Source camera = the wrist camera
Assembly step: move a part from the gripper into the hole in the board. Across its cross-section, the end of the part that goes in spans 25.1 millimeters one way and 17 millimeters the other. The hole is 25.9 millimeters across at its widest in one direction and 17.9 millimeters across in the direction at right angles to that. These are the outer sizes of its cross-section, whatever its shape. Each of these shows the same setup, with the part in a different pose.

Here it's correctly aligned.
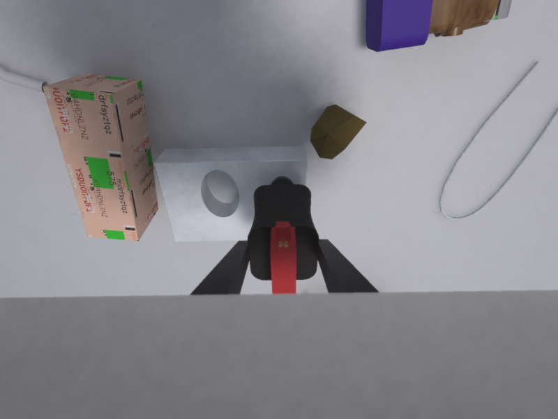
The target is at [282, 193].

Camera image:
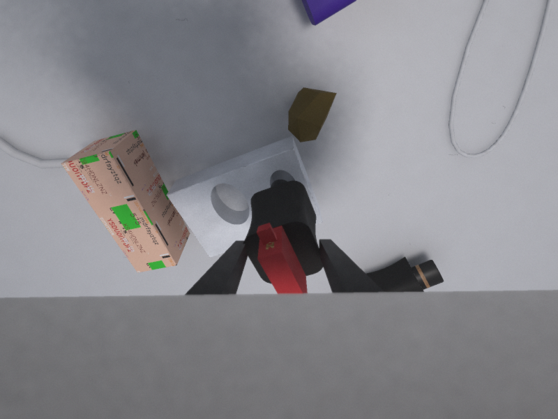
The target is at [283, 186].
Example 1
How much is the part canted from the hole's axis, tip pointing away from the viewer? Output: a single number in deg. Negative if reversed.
0

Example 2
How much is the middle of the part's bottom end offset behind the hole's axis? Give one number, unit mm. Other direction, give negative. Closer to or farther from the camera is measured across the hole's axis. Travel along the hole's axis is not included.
0.0

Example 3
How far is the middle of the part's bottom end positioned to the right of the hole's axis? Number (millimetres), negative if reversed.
0.0

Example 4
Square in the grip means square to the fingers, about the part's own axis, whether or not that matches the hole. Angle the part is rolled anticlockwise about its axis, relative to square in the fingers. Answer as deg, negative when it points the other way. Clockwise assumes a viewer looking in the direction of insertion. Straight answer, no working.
20

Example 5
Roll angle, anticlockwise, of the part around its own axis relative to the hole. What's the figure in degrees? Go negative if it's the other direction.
0
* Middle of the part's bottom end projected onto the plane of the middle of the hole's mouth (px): [283, 186]
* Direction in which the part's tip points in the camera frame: [0.01, -0.54, 0.84]
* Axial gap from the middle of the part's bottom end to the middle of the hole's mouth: 11.4 mm

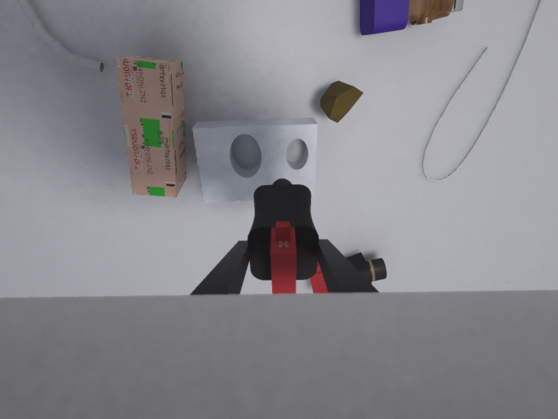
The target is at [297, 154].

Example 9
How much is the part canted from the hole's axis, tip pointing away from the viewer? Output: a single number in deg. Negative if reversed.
-3

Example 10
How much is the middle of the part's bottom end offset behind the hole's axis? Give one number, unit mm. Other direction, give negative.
4.7

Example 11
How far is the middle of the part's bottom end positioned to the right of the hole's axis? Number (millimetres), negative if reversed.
-18.0

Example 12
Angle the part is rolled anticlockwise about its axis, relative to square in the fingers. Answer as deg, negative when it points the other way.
0

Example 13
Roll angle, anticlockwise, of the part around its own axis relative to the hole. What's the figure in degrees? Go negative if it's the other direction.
0
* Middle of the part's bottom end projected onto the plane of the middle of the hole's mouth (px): [277, 166]
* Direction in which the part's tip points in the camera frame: [0.00, -0.55, 0.84]
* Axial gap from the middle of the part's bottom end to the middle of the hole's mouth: 53.0 mm
